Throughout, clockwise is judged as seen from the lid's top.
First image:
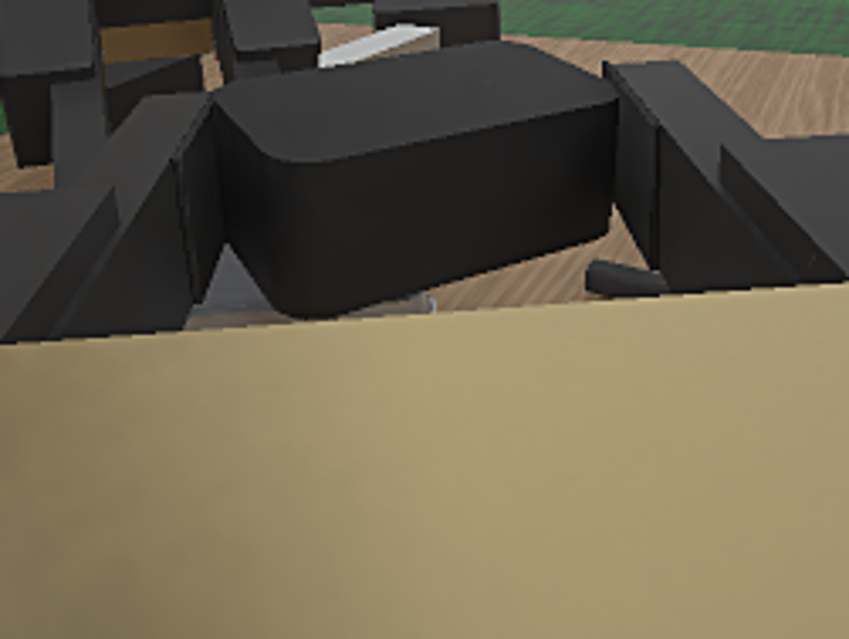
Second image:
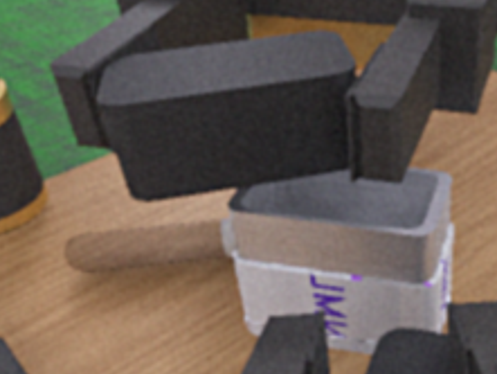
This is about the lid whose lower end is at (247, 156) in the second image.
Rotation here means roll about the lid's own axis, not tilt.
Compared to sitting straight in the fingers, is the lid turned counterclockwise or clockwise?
counterclockwise
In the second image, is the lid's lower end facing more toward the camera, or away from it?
away
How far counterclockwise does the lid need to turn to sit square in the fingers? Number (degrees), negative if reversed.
-26.7
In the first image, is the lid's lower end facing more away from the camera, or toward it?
away
